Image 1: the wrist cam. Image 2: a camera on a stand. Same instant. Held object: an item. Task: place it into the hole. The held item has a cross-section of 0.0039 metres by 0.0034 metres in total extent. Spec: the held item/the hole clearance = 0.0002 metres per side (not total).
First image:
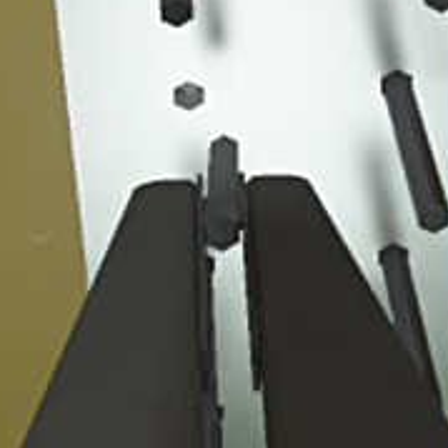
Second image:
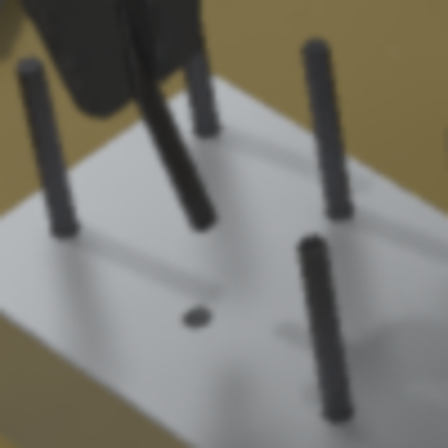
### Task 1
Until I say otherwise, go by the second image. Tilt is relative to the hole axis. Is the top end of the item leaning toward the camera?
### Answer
No
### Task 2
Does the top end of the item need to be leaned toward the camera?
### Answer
Yes
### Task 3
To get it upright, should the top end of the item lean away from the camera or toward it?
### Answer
toward
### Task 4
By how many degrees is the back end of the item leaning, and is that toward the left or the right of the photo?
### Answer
12°, toward the left.
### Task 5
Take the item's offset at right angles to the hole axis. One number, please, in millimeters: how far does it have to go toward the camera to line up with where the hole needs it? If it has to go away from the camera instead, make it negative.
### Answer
+3 mm
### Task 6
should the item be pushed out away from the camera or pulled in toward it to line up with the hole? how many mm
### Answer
pulled in toward the camera, 3 mm
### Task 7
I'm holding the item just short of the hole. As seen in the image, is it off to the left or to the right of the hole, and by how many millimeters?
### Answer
To the right, 3 mm
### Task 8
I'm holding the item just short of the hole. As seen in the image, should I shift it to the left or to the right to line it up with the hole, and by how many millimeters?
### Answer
To the left, 3 mm
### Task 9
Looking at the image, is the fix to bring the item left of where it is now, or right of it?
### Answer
The fix is to bring it left.
